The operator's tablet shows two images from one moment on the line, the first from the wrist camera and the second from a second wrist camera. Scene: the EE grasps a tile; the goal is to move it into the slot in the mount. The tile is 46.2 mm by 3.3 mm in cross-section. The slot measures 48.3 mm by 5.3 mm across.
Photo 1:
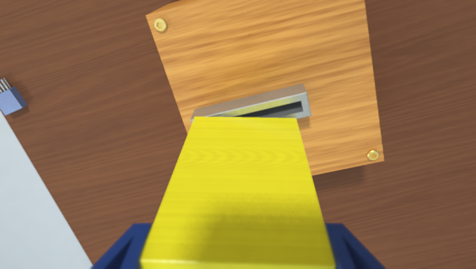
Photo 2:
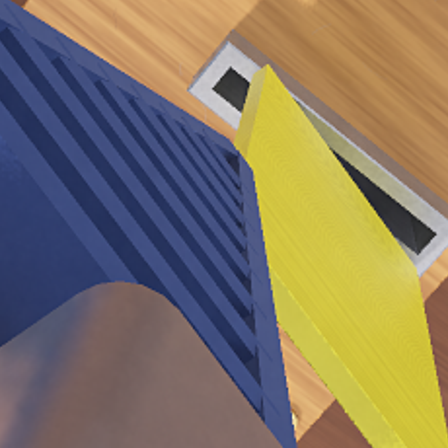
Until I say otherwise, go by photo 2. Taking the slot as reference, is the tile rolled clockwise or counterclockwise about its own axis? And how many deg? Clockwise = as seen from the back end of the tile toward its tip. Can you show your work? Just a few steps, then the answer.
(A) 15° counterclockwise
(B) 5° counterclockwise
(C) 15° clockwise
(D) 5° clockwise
Across its tip, its midline runs from [328, 177] to [343, 167]
Matched to the slot, that would run from [330, 179] to [342, 166]
So it's rolled about 15° clockwise
Answer: C

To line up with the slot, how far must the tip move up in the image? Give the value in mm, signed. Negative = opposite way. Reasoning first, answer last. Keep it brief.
Tip at [336, 172], slot at [325, 162]
Gap along the axis ≈ 1.4 mm
Pushed straight in, it lands at [336, 170]
Its miss has a component of 8.4 px down in the image
Scale that way ≈ 5.38 px/mm
Offset = 8.4 / 5.38 = 1.6 mm
Answer: 1.6

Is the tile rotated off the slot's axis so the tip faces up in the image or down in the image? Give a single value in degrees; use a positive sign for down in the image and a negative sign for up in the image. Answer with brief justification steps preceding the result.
Tip at [336, 172]
50 mm back along its center line: [337, 264]
If it were straight, that would be at [337, 264]
The difference has a component of 0.0 px up in the image
At about 6.61 px/mm, that's 0.0 / 6.61 = 0.0 mm
Its back end leans asin(0.0 / 50) = 0° that way
Answer: 0

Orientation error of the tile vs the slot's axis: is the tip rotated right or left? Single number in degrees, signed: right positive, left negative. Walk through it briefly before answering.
Tip at [336, 172]
50 mm back along its center line: [337, 264]
If it were straight, that would be at [337, 264]
The difference has a component of 0.0 px left
At about 6.98 px/mm, that's 0.0 / 6.98 = 0.0 mm
Its back end leans asin(0.0 / 50) = 0° that way
Answer: 0
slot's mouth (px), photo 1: [250, 118]
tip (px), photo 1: [245, 120]
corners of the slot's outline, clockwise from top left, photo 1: [198, 124], [301, 100], [303, 111], [202, 134]
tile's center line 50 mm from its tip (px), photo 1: [241, 177]
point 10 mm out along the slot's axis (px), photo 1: [250, 126]
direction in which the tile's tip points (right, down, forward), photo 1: [0.04, -0.42, 0.91]
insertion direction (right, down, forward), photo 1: [0.04, -0.42, 0.91]
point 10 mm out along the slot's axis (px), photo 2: [325, 177]
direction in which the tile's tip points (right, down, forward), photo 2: [0.03, -0.25, 0.97]
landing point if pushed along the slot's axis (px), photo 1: [245, 119]
